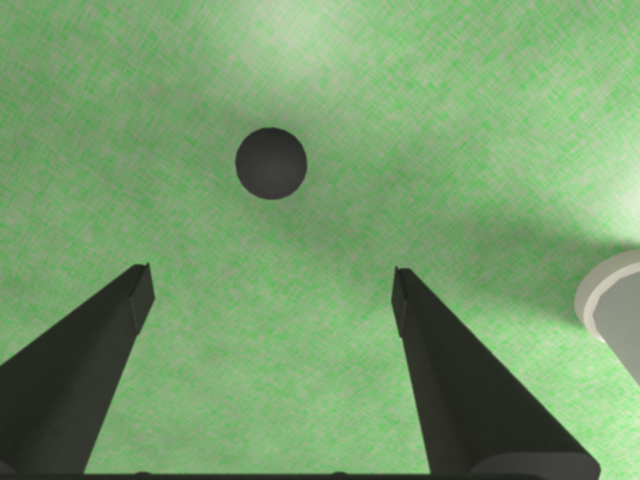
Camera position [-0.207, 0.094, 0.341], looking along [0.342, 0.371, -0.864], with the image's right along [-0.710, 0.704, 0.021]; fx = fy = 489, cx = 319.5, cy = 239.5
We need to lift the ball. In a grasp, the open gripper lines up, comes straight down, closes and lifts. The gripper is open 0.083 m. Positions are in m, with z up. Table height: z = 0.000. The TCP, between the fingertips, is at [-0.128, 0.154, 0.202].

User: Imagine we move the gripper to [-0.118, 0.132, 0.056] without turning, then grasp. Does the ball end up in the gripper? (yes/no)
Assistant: no

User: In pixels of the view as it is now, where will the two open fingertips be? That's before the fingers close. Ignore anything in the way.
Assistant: [179, 127] and [319, 130]

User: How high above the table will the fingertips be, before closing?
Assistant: 0.056 m
